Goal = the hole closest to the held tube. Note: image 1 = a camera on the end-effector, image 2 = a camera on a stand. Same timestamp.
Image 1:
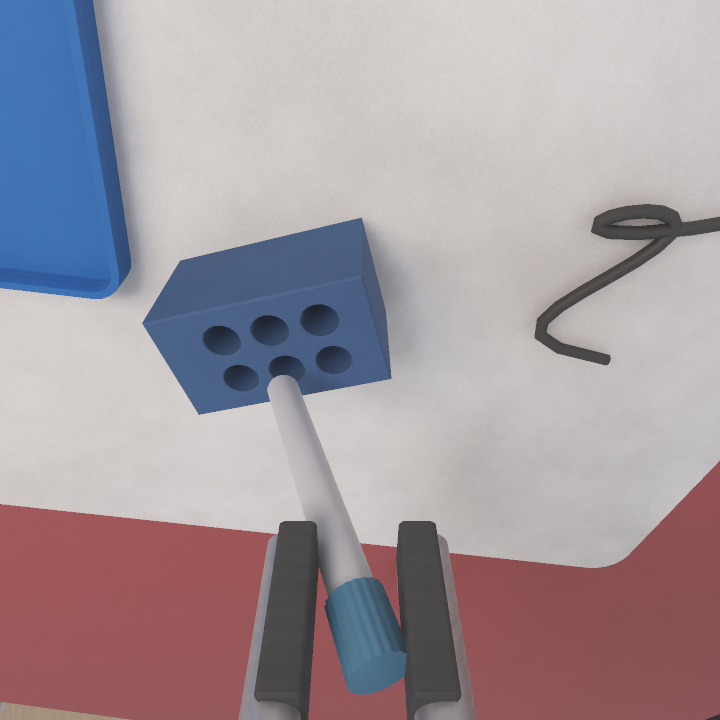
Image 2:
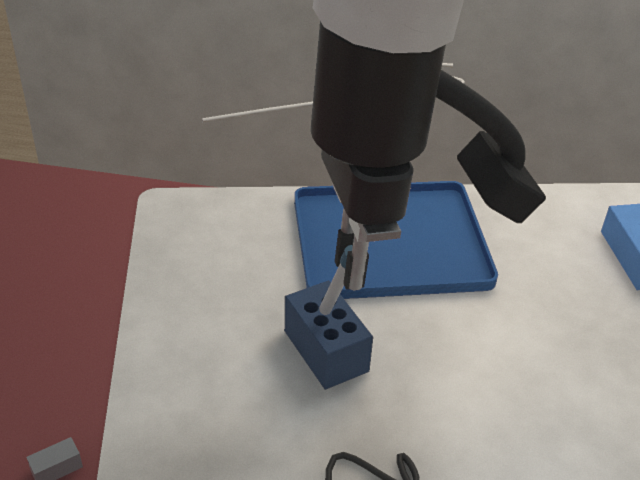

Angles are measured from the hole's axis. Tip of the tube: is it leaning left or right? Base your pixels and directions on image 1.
Left.
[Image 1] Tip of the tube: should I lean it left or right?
Right.
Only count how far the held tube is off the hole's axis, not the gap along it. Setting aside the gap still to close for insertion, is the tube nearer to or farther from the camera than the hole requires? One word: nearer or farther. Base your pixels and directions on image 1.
nearer
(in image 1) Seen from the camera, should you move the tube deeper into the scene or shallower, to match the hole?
Deeper
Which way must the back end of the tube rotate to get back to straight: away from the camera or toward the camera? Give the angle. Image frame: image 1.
Away from the camera, 10°
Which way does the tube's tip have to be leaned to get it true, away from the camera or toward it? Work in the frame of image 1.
Toward
